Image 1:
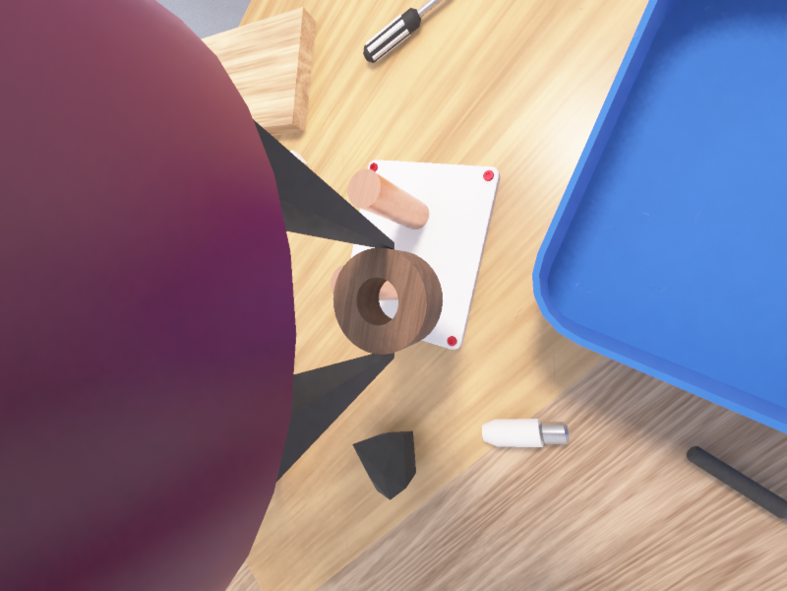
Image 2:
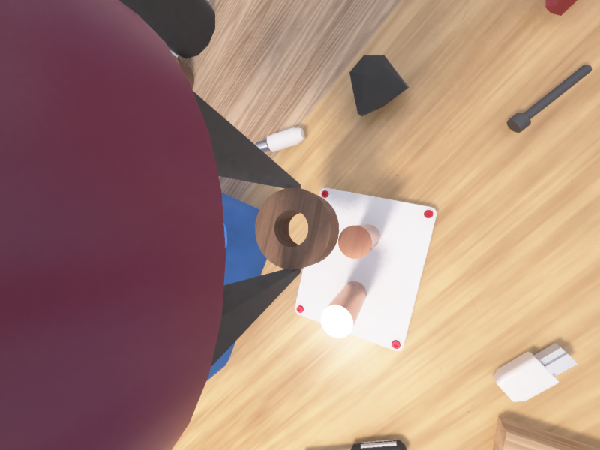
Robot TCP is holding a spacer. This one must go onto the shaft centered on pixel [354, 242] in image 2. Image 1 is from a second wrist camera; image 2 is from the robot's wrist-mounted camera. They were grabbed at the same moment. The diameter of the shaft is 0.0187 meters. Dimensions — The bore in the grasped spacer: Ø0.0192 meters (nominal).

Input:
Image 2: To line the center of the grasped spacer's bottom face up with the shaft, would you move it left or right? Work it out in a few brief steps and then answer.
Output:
Leading end at (303, 229), shaft at (354, 242)
Gap along the axis ≈ 2.2 mm
Pushed straight on, it lands at (304, 228)
Its miss has a component of 49.8 px left
Scale that way ≈ 1.69 px/mm
Offset = 49.8 / 1.69 = 29.5 mm
=> right
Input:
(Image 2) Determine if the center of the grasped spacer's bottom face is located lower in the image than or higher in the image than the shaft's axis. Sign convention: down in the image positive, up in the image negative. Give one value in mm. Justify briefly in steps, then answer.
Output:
Leading end at (303, 229), shaft at (354, 242)
Gap along the axis ≈ 2.2 mm
Pushed straight on, it lands at (304, 228)
Its miss has a component of 12.3 px up in the image
Scale that way ≈ 1.74 px/mm
Offset = 12.3 / 1.74 = 7.1 mm
=> -7.1
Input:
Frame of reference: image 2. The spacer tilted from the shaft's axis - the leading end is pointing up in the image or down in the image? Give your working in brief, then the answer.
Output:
Leading end at (303, 229)
10 mm back along its center line: (297, 228)
If it were straight, that would be at (297, 229)
The difference has a component of 0.7 px up in the image
At about 1.81 px/mm, that's 0.7 / 1.81 = 0.4 mm
Its rear end leans asin(0.4 / 10) = 2° that way, so its leading end points down in the image
=> down
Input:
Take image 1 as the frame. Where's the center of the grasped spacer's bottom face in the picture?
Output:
(397, 298)
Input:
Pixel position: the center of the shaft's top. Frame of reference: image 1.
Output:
(345, 283)
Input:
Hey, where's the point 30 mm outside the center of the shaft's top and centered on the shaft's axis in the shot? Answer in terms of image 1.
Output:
(304, 282)
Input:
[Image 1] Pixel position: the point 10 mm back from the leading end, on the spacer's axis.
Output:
(387, 300)
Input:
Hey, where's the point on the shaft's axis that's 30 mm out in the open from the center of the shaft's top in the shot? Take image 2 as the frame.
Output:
(343, 246)
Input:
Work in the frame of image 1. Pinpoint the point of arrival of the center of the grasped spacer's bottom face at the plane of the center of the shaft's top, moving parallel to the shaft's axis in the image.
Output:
(399, 298)
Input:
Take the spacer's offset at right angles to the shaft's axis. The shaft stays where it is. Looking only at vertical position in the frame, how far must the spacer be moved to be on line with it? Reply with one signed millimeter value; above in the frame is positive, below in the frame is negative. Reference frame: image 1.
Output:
+6.9 mm
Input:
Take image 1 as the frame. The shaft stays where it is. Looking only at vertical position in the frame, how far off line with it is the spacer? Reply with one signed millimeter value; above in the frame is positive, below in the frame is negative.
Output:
-6.9 mm
